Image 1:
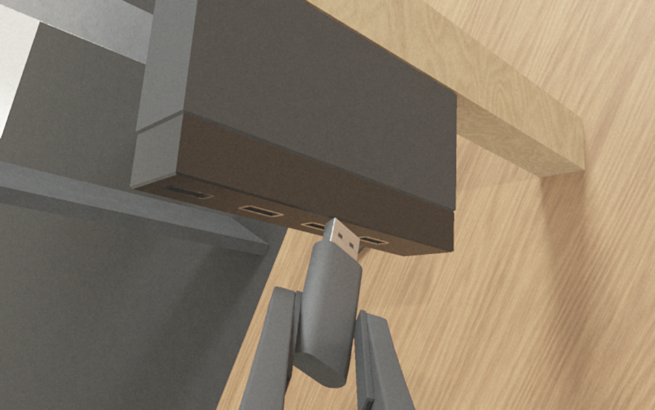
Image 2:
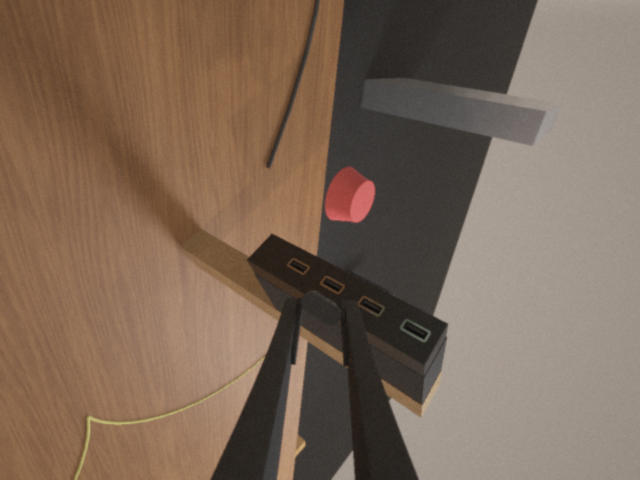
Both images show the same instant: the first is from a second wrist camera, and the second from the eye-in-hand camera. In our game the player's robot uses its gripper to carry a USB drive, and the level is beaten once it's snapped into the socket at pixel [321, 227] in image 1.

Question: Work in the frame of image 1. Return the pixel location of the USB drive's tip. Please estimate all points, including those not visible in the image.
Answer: (342, 231)
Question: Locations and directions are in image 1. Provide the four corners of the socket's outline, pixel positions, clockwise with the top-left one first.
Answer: (303, 224), (313, 222), (338, 229), (329, 231)
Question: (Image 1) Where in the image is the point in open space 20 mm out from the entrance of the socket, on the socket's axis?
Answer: (317, 285)
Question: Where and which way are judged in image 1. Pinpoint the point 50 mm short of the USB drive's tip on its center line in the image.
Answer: (319, 364)
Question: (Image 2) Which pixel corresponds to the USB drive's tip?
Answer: (321, 302)
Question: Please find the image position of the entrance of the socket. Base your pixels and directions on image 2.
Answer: (332, 284)
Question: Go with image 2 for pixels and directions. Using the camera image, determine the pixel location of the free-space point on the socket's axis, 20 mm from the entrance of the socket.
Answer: (326, 265)
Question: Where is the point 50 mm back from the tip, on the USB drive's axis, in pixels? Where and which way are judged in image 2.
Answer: (321, 308)
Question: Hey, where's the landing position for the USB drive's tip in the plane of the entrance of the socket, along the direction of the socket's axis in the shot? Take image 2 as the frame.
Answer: (322, 305)
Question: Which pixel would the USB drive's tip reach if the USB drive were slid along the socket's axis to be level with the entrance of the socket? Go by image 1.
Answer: (343, 221)
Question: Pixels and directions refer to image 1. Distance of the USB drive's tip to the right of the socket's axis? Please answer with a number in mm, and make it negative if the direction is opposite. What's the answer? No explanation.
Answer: 7.3
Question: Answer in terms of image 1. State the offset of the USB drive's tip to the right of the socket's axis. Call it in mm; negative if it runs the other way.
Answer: 7.3
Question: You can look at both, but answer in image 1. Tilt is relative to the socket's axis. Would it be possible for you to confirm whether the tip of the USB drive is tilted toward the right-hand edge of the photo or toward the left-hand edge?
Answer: It is tilted toward the right-hand edge.
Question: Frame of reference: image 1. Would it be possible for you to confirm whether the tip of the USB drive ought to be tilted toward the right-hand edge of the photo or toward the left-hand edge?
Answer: It ought to be tilted toward the left-hand edge.
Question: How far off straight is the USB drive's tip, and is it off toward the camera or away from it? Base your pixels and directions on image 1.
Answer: 33.3°, away from the camera
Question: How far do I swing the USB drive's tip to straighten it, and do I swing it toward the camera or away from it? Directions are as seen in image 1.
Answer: 33.3°, toward the camera
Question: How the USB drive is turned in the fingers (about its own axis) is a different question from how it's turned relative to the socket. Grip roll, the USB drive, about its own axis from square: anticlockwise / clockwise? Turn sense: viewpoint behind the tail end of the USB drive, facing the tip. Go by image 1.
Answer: Clockwise
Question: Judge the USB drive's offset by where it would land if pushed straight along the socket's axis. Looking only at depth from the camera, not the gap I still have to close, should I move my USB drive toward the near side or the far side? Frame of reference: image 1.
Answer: Toward the far side.
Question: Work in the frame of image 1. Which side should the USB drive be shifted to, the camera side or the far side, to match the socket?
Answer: The far side, 11.8 mm.
